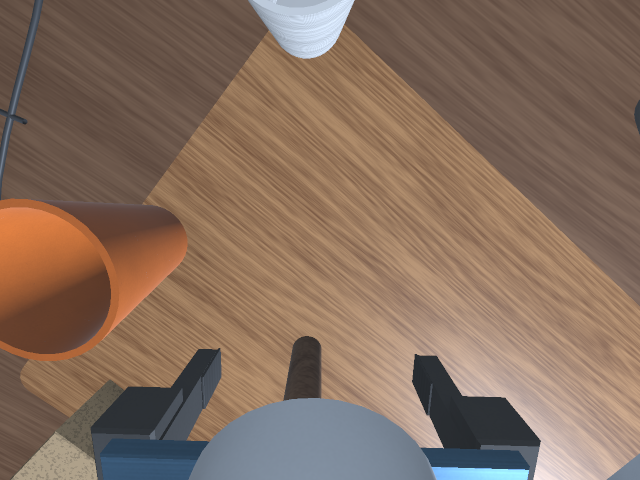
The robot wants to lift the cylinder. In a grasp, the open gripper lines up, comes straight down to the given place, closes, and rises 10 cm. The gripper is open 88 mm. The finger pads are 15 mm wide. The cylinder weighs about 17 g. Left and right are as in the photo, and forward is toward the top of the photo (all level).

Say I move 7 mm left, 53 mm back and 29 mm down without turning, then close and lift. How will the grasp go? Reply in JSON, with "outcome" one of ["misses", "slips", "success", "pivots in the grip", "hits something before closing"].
{"outcome": "success"}

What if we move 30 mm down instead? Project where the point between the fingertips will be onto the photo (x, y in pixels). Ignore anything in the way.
(318, 332)

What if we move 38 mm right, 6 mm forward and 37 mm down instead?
(384, 316)

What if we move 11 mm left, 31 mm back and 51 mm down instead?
(301, 361)

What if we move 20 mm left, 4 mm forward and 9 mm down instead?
(275, 346)

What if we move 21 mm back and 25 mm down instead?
(318, 371)
